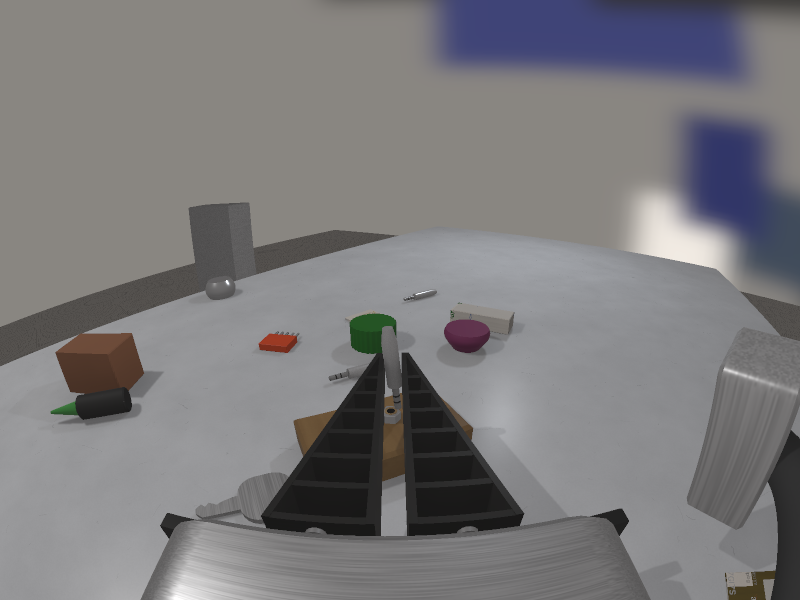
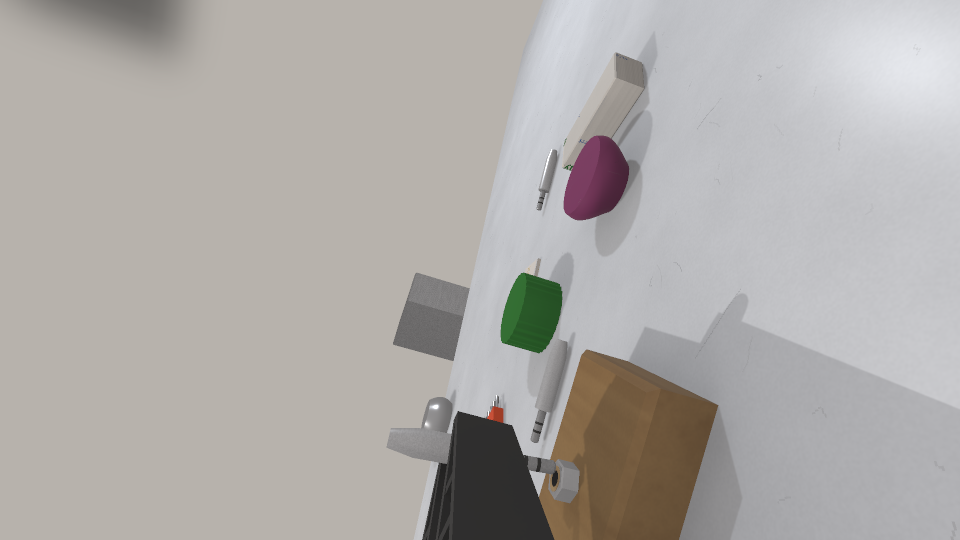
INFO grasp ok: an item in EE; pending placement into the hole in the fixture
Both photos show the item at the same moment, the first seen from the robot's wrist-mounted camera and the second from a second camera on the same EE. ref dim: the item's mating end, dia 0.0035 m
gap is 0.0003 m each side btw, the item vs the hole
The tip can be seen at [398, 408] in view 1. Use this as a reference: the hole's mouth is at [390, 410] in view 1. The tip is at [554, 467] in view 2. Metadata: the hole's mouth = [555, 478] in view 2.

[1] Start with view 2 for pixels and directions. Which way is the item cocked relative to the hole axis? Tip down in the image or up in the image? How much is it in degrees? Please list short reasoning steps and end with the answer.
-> Tip at [554, 467]
30 mm back along its center line: [442, 447]
If it were straight, that would be at [445, 440]
The difference has a component of 7.5 px down in the image
At about 4.18 px/mm, that's 7.5 / 4.18 = 1.8 mm
Its tail end leans asin(1.8 / 30) = 3° that way, so its tip points up in the image
So: up, 3 degrees
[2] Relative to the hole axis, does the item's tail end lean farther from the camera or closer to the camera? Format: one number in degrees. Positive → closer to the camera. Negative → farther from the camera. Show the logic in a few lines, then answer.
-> Tip at [554, 467]
30 mm back along its center line: [442, 447]
If it were straight, that would be at [445, 440]
The difference has a component of 1.4 px farther from the camera
At about 0.64 px/mm, that's 1.4 / 0.64 = 2.2 mm
Its tail end leans asin(2.2 / 30) = 4° that way, so its tip points closer to the camera
So: -4
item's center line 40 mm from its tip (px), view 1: [388, 336]
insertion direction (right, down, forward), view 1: [0.01, 0.94, 0.34]
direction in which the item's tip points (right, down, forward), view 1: [0.10, 0.94, 0.33]
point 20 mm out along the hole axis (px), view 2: [484, 461]
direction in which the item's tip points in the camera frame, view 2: [0.97, 0.21, 0.09]
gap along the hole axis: 1.7 mm
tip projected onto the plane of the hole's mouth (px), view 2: [560, 469]
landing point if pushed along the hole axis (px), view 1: [398, 410]
